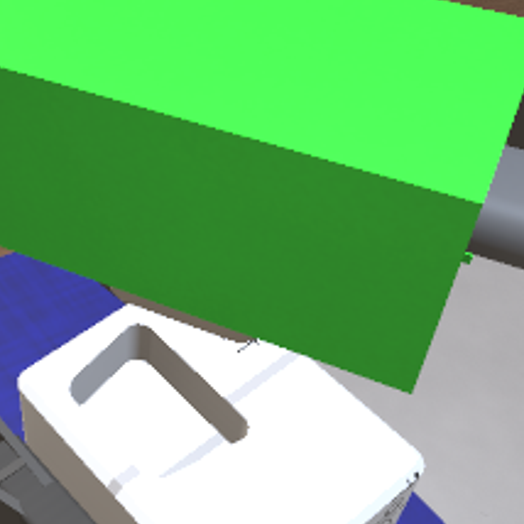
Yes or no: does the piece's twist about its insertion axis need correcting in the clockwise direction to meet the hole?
Yes

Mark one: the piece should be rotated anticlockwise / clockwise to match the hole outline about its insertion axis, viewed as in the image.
clockwise

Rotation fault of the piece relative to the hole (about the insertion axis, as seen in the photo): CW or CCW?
CCW

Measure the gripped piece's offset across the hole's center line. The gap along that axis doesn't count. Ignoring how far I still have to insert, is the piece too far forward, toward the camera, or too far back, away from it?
It's too far back.

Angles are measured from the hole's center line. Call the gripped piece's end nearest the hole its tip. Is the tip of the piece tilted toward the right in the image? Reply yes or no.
yes

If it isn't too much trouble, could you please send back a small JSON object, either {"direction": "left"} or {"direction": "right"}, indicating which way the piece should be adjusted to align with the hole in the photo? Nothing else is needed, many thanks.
{"direction": "left"}
